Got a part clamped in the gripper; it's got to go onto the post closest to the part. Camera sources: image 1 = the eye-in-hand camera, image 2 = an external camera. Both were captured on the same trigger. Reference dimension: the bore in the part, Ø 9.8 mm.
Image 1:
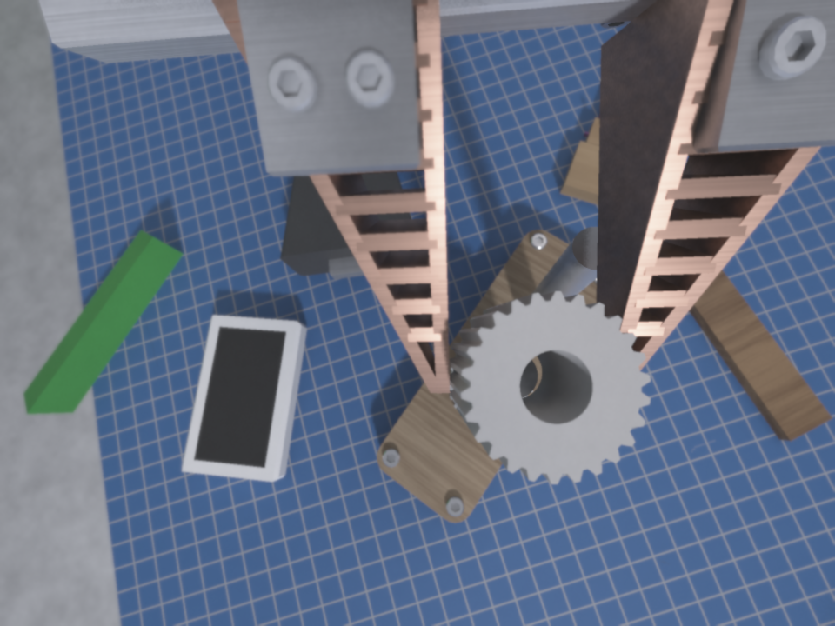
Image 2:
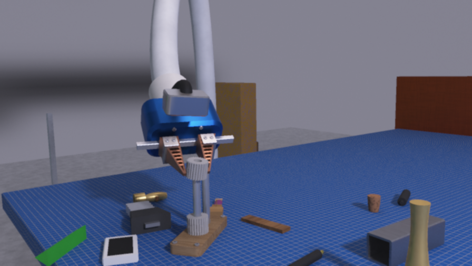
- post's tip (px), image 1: (513, 374)
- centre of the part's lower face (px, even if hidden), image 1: (515, 372)
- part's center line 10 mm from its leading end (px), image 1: (532, 378)
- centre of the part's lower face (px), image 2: (195, 176)
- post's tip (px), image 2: (196, 179)
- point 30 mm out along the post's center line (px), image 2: (195, 154)
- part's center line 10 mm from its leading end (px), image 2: (196, 168)
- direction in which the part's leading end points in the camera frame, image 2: [-0.13, 0.96, 0.26]
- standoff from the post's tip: 4 mm
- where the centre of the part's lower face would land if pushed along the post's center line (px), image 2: (196, 179)
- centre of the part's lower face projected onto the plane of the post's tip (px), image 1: (512, 373)
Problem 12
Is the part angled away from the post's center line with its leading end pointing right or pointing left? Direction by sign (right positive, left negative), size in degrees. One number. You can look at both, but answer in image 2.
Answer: -8
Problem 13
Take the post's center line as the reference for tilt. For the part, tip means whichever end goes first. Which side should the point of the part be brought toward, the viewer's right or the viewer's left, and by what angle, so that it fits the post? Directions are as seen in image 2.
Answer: The viewer's right, 8°
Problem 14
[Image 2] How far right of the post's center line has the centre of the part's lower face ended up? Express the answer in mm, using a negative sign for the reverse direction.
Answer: 0
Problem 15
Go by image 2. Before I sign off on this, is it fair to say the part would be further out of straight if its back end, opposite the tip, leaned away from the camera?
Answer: No
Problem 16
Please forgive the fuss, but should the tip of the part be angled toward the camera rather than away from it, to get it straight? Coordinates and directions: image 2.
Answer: Yes
